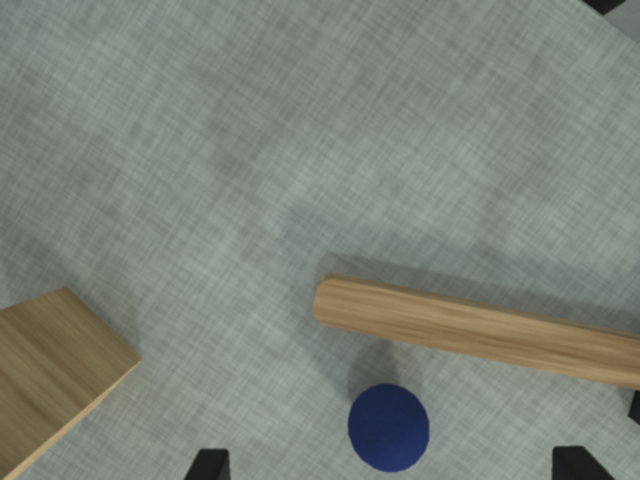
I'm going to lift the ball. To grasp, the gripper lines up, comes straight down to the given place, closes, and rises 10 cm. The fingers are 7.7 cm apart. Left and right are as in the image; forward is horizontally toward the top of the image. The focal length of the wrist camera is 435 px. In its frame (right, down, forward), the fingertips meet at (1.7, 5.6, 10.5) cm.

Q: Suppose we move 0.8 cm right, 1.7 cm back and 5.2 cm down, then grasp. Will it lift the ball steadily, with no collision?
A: Yes

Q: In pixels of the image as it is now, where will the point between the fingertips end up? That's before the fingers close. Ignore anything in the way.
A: (392, 422)

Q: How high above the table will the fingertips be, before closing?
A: 1.6 cm
